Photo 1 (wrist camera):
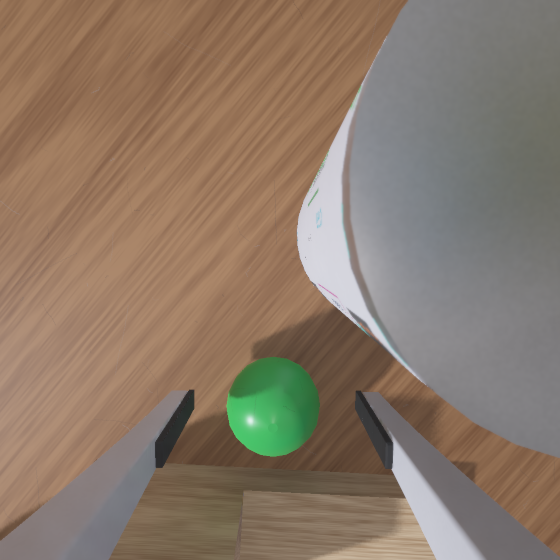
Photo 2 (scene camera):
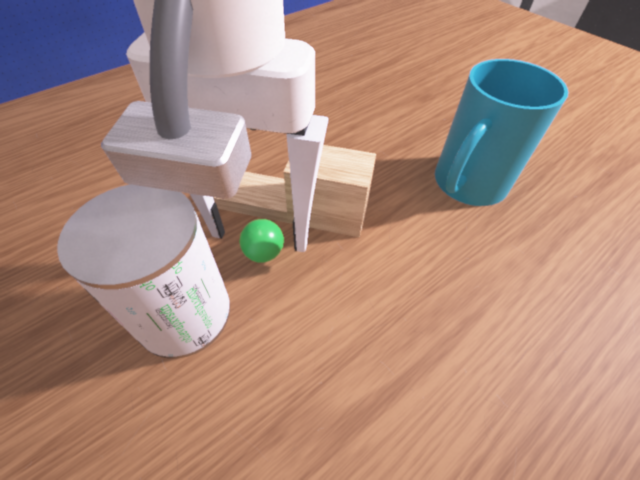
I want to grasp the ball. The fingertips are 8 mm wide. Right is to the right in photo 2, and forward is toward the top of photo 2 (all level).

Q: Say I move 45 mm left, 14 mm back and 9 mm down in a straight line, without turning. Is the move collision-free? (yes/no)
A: no
